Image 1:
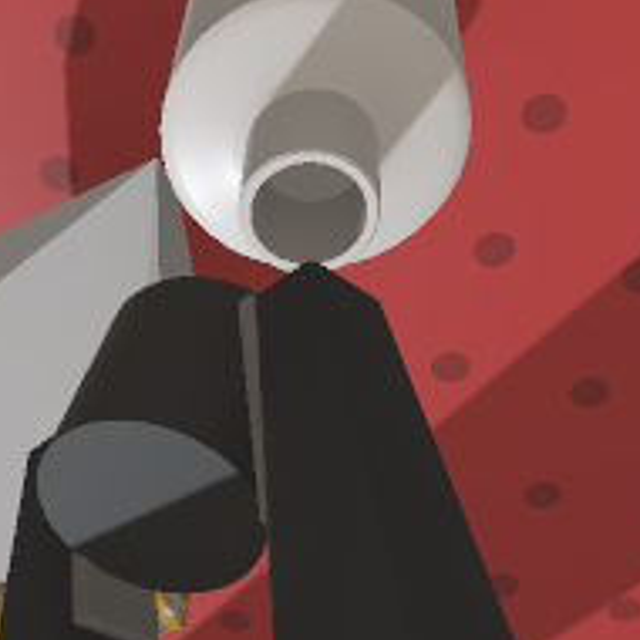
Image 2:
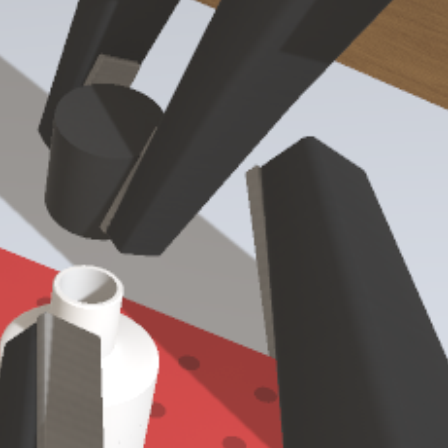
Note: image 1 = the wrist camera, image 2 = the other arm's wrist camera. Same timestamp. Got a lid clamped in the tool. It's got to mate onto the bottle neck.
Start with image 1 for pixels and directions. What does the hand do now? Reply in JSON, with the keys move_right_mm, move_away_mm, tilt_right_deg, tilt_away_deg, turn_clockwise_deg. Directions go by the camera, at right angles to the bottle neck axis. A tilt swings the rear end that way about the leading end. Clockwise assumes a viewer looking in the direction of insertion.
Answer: {"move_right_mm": 7.1, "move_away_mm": -1.7, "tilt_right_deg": 10, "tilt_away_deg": -5, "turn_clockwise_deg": 0}
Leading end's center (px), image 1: (211, 362)
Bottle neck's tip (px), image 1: (308, 214)
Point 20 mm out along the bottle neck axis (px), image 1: (302, 335)
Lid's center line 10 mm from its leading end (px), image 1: (177, 442)
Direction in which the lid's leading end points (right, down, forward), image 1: [0.34, -0.67, 0.66]
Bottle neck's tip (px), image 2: (88, 285)
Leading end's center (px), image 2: (97, 203)
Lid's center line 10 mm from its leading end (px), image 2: (104, 157)
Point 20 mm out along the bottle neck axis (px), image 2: (100, 192)
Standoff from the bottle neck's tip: 22.4 mm
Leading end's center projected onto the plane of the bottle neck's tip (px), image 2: (83, 309)
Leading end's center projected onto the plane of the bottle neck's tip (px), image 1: (230, 225)
